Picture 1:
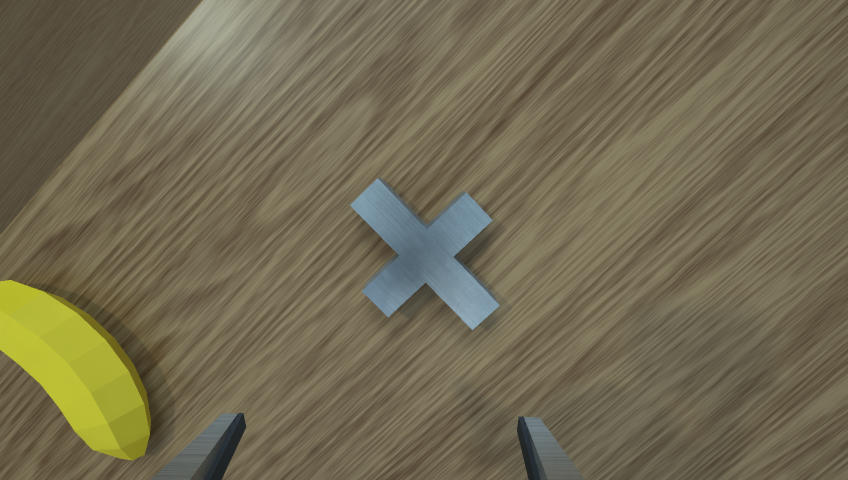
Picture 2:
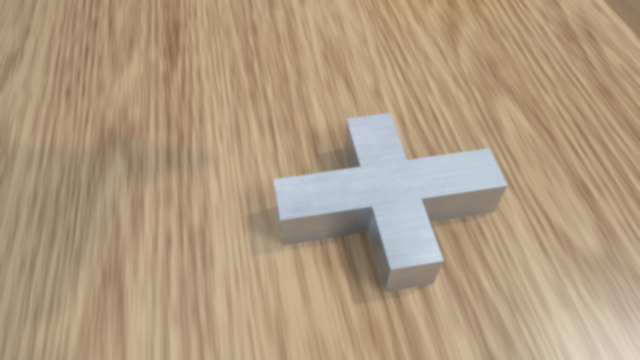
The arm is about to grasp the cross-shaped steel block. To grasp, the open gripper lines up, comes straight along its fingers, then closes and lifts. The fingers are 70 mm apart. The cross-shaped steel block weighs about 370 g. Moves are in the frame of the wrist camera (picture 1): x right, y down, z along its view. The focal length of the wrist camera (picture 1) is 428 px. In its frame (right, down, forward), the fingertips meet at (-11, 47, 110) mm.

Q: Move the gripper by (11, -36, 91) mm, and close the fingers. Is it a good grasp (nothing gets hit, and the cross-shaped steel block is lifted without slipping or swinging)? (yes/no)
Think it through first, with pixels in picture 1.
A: Open fingertips: (350, 262) and (499, 264)
Their height above the table: 26 mm
Way in: clear.
Between the pads: nothing. They close 7 mm short of it.
Answer: no

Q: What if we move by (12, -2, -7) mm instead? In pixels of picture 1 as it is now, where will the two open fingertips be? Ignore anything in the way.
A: (281, 423) and (572, 426)

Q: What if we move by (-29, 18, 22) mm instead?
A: (181, 446) and (408, 449)

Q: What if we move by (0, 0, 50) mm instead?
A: (301, 363) and (488, 365)

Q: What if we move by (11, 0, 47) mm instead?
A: (330, 365) and (520, 367)
